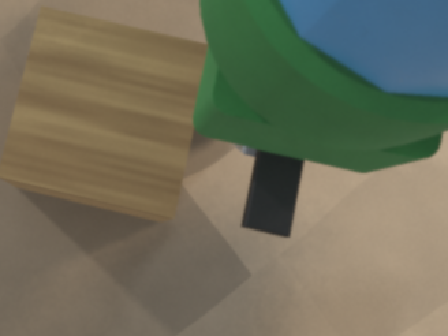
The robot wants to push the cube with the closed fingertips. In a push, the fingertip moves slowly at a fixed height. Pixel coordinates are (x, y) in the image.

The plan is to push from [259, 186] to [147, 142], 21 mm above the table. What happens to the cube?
It slides along with almost no turn.
